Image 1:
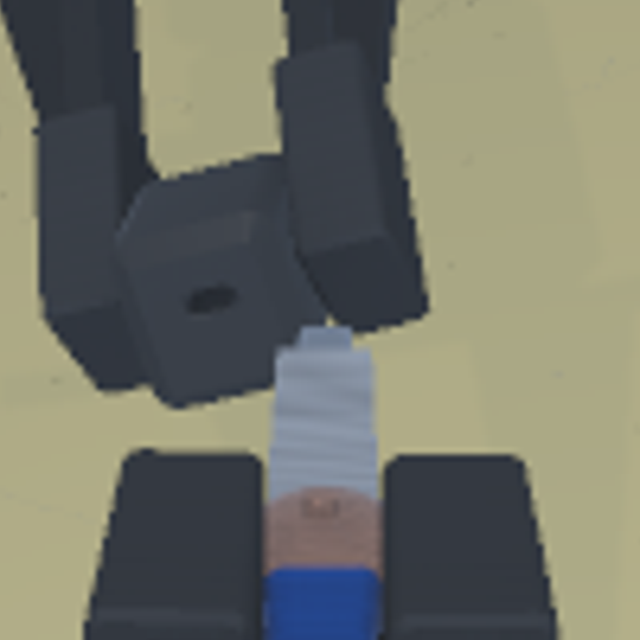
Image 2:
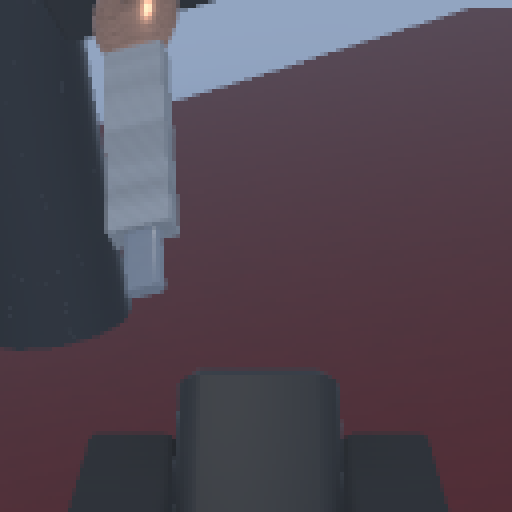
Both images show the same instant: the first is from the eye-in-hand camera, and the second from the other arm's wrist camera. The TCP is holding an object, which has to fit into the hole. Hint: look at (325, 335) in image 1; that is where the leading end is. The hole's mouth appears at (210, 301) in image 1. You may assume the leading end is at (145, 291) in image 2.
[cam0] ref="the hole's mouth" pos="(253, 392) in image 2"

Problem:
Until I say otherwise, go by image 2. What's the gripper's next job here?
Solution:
Swing the object's back end 5° to the right, pivoting on its leading end. Roll it 16° anticlockwise, as seen from its back end. Move the object 9.9 mm to the right and 1.1 mm toward the viewer. Then guide it straight in.
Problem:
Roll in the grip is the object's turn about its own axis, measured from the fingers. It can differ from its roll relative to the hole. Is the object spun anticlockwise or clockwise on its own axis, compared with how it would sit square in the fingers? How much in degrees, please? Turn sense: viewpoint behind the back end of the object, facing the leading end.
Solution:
Can't tell exactly from this view: somewhere between 21° clockwise and 11° anticlockwise. A closer look or another angle would help.
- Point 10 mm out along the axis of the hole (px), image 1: (192, 352)
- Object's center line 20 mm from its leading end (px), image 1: (324, 442)
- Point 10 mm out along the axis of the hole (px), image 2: (253, 300)
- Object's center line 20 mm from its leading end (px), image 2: (138, 128)
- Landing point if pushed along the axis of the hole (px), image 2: (138, 395)
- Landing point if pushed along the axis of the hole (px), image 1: (337, 277)
